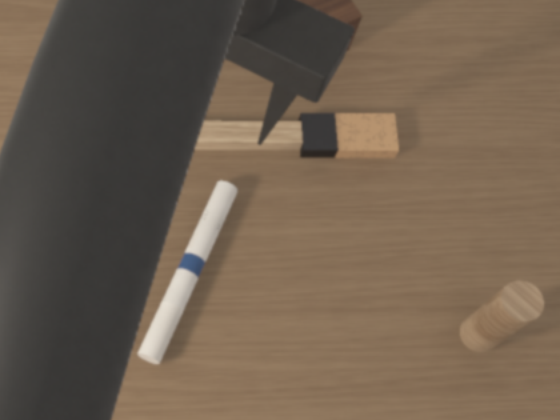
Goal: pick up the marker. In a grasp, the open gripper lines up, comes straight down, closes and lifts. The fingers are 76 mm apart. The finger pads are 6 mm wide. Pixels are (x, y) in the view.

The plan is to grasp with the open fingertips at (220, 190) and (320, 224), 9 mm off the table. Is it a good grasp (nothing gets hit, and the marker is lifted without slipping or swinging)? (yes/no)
no
